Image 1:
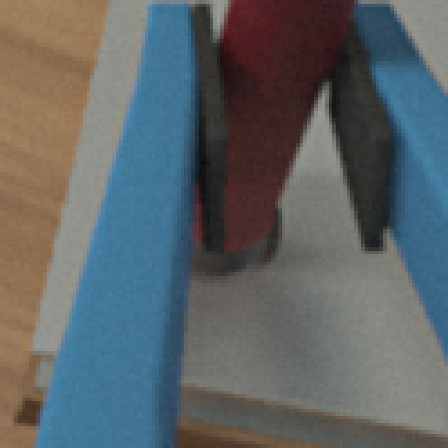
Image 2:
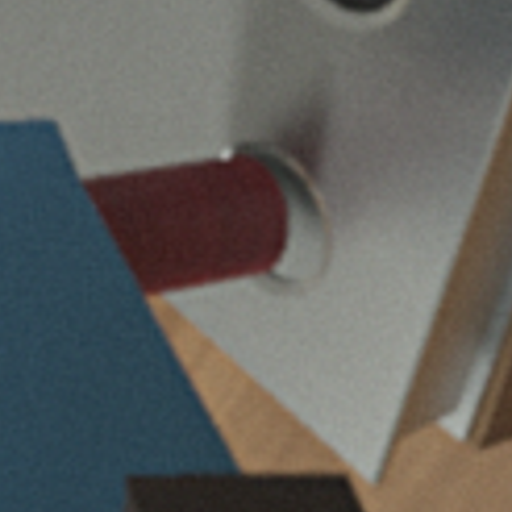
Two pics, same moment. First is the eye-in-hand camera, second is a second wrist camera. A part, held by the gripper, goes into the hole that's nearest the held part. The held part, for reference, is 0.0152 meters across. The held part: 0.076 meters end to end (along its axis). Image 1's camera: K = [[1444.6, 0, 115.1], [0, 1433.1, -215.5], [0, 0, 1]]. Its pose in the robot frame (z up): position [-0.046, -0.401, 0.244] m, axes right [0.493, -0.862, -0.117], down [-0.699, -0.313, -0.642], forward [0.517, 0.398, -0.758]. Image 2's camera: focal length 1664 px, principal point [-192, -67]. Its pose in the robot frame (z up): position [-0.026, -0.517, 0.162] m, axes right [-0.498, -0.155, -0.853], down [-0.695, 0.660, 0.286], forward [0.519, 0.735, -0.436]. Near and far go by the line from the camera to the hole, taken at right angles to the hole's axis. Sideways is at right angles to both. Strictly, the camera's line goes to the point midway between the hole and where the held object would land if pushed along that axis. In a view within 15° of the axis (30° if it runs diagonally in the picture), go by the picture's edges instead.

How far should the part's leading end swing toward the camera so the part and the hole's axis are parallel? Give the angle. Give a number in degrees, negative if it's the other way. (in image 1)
-6

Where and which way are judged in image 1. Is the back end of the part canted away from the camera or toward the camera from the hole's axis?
Away

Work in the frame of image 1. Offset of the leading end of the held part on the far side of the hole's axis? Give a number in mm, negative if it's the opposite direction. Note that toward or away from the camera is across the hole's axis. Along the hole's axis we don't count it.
1.1

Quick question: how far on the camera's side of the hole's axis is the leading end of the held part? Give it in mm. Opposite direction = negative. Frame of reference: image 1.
-1.1

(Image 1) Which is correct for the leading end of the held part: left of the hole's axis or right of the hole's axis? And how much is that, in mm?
Right, 0.7 mm

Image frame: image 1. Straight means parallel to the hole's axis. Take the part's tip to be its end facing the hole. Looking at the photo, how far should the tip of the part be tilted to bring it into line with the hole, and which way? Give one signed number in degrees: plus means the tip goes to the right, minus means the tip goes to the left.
5°

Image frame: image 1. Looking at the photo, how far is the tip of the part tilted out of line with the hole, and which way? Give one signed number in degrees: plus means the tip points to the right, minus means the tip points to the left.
-5°
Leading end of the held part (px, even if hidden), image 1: [221, 211]
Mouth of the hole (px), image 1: [216, 219]
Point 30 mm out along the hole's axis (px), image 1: [227, 134]
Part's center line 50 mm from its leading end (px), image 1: [283, 26]
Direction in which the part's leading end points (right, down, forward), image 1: [-0.10, 0.69, 0.72]
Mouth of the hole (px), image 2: [268, 219]
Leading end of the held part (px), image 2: [258, 212]
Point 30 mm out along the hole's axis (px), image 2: [87, 288]
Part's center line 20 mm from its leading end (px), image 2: [131, 234]
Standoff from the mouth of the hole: 0.9 mm
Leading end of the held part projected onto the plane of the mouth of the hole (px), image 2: [263, 210]
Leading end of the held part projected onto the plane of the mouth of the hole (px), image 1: [221, 213]

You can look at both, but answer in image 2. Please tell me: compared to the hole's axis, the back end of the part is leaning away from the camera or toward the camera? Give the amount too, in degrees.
0 degrees

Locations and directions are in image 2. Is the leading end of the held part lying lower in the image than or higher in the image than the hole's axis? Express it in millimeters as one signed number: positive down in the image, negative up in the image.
-1.3

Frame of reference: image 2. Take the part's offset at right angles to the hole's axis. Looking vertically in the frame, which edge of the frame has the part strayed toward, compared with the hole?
The top edge
